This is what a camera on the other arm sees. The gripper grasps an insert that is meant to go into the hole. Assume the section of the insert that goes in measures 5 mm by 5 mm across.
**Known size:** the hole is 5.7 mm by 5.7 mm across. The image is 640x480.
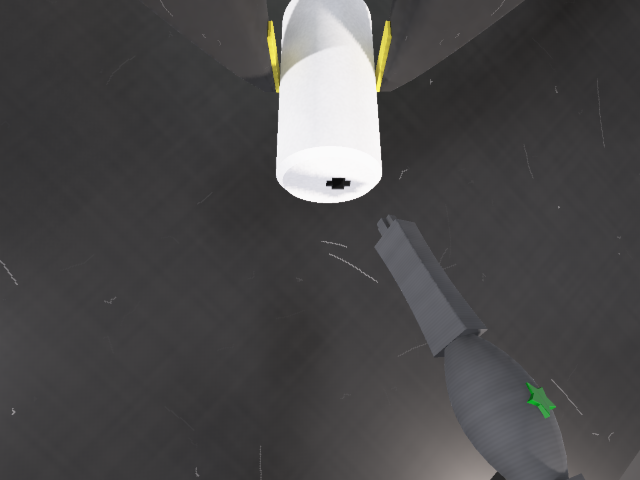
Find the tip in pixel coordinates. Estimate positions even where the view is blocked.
(386, 222)
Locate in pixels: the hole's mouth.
(338, 183)
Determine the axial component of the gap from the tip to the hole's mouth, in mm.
10.2
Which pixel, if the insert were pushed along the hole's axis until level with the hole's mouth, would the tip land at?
(383, 185)
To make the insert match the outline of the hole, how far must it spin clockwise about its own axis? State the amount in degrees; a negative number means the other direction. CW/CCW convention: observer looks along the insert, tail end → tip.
-30
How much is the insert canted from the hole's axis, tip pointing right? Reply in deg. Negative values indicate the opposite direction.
-19
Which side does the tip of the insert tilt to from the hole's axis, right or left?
Left
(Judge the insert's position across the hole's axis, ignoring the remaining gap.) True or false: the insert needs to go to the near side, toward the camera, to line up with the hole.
True
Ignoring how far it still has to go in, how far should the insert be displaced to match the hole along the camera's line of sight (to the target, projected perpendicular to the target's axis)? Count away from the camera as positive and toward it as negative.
-2.6 mm
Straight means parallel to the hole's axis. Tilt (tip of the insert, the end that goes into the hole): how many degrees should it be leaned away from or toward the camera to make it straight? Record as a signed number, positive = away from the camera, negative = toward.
-21°
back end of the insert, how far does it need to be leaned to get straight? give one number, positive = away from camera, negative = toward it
+21°
